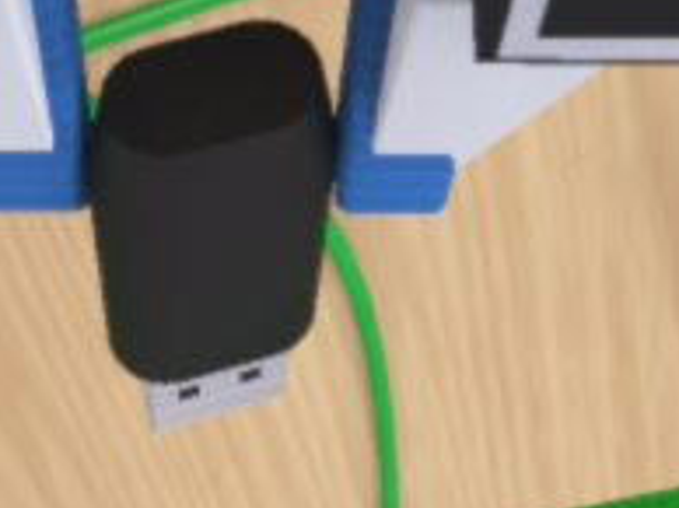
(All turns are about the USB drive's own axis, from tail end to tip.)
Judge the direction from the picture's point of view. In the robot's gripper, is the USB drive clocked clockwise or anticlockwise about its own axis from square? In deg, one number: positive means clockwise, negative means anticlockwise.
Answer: -18
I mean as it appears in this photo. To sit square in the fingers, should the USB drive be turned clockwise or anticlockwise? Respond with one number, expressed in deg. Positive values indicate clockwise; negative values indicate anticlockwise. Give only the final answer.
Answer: 18
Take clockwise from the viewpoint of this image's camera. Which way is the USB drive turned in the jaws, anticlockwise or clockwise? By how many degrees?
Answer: anticlockwise, 18°
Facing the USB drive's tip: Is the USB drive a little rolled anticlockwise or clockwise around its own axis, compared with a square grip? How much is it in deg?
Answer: clockwise, 18°
